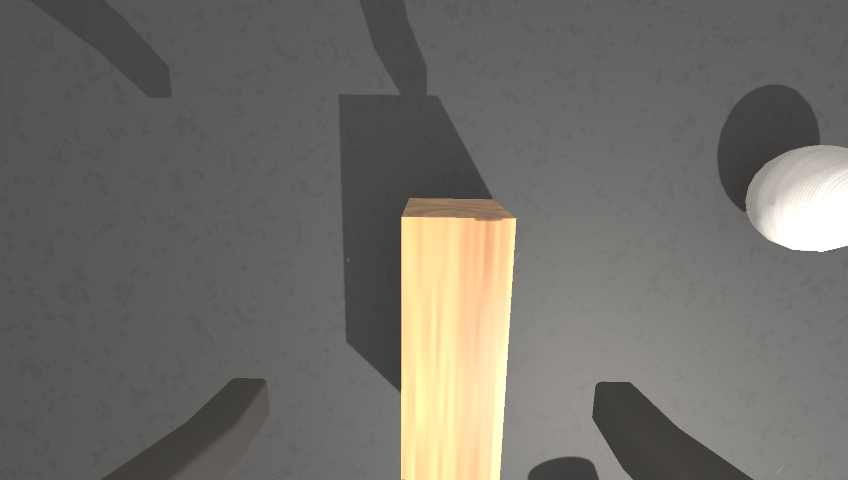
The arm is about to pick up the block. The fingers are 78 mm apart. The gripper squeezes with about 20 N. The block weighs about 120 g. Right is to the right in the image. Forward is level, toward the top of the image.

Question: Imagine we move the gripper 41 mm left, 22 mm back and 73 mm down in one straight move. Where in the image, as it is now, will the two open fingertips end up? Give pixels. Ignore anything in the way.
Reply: [241, 341] and [424, 343]

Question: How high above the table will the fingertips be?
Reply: 25 mm

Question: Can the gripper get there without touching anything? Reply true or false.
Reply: false

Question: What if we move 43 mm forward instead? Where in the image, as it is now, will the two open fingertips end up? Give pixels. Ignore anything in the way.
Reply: [252, 224] and [611, 225]
